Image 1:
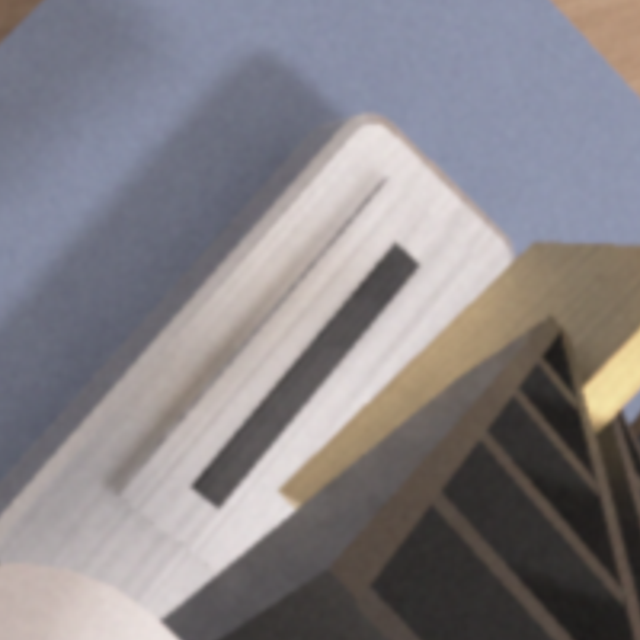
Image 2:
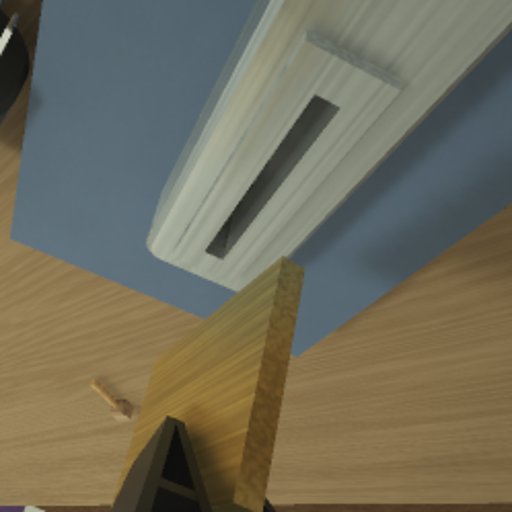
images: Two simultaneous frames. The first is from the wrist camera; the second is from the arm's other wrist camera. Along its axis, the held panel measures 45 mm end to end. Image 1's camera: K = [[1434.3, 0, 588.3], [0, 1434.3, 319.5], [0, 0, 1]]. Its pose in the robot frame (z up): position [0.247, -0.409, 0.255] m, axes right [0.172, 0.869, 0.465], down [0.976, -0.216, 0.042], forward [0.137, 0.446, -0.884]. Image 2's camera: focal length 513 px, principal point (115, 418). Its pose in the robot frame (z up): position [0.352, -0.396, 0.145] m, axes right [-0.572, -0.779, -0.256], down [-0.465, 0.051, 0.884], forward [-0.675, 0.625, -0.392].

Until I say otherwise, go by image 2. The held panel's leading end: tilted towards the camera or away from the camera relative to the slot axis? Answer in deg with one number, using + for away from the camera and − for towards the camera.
+0.7
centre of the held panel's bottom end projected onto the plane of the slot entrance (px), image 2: (243, 203)
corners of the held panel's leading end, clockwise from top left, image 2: (155, 359), (283, 254), (305, 268), (172, 367)
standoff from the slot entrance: 35.1 mm
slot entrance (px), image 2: (260, 192)
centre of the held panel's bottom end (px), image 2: (216, 322)
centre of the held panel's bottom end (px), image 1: (420, 374)
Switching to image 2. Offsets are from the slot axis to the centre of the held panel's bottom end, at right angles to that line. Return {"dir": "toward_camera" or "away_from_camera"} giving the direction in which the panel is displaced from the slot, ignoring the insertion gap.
{"dir": "away_from_camera"}
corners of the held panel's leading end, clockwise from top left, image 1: (275, 490), (532, 241), (553, 268), (301, 517)
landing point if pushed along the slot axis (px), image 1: (337, 357)
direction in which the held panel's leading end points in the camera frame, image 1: [-0.48, -0.06, 0.87]
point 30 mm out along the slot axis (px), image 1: (375, 388)
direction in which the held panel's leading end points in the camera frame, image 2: [0.28, -0.87, 0.40]
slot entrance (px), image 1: (309, 372)
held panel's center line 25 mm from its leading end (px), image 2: (190, 426)
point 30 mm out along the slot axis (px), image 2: (239, 295)
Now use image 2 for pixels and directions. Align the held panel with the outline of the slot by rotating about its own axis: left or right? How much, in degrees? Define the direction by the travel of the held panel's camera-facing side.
left, 7.2°
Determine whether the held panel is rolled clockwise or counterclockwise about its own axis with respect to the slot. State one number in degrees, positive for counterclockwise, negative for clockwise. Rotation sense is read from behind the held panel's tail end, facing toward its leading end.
-7.2
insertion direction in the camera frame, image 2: [0.26, -0.88, 0.39]
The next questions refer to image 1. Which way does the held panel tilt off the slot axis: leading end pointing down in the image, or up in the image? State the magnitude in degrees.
up, 0.8°
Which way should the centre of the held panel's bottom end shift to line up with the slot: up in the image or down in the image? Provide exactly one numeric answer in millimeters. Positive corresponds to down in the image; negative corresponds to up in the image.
+3.2
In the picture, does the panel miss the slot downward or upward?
It misses upward in the picture.
